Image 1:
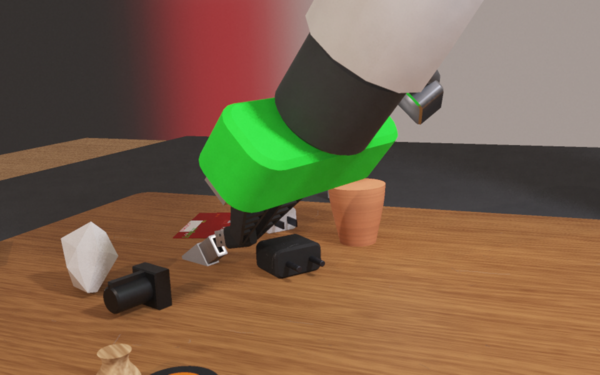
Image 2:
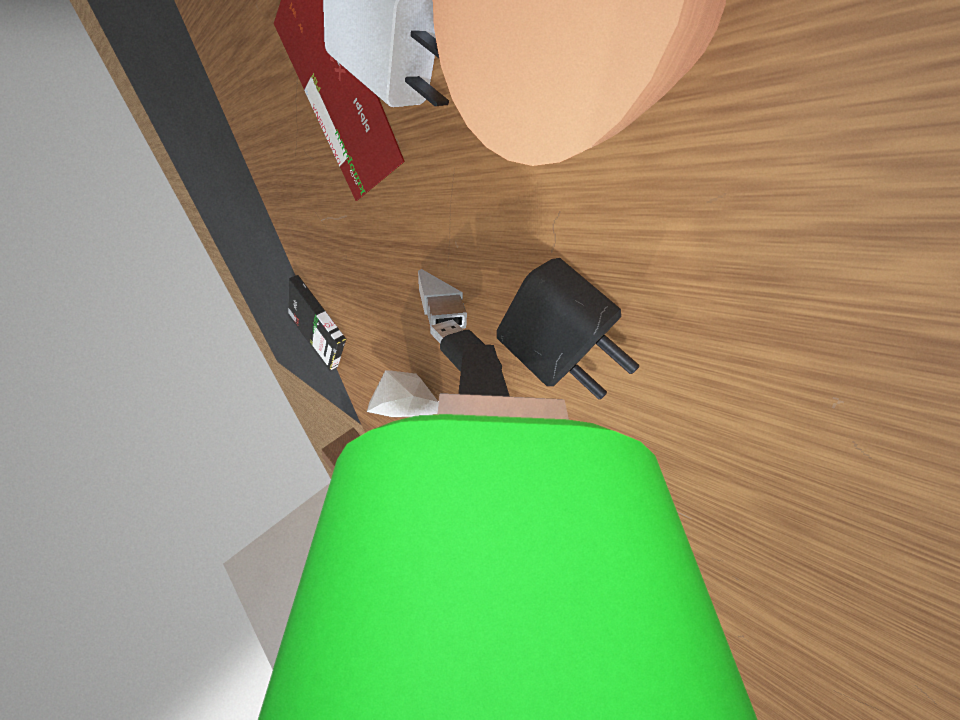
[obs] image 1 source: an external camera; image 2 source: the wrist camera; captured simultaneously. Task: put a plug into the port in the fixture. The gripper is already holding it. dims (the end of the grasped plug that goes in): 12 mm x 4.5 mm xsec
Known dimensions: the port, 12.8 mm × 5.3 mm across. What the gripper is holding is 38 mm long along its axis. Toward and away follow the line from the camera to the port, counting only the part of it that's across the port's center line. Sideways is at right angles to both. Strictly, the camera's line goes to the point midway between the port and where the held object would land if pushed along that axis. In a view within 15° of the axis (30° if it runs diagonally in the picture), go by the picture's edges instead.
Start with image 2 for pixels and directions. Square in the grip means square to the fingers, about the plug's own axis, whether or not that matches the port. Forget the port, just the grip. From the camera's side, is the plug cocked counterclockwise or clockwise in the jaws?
clockwise
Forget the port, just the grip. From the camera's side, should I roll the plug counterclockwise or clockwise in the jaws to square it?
counterclockwise
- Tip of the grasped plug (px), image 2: (441, 326)
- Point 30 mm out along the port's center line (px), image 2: (462, 366)
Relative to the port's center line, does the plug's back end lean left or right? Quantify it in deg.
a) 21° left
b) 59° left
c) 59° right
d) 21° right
d
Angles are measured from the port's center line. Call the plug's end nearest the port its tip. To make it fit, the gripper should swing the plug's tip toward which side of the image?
Right
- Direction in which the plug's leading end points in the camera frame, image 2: [-0.57, -0.56, 0.60]
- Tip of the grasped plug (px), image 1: (217, 238)
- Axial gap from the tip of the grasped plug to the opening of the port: 3 mm
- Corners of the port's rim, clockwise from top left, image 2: (435, 318), (462, 316), (461, 325), (435, 327)
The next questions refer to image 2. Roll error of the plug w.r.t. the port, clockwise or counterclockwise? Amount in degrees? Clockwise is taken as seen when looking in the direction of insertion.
4° clockwise
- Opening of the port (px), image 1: (218, 244)
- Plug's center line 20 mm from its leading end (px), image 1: (235, 236)
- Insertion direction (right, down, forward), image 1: [-0.59, 0.46, 0.66]
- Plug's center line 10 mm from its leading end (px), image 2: (453, 337)
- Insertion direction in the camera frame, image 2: [-0.24, -0.68, 0.70]
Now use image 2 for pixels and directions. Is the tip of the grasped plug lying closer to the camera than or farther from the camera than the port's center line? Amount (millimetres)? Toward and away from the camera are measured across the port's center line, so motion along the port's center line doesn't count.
1 mm closer
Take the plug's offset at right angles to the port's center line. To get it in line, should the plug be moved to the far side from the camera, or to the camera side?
To the far side from the camera, 1 mm.
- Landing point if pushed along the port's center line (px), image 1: (216, 240)
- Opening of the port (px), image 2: (449, 322)
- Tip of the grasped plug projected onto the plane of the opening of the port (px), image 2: (440, 322)
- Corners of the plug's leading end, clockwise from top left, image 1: (214, 231), (218, 230), (221, 246), (216, 247)
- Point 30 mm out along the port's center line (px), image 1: (239, 228)
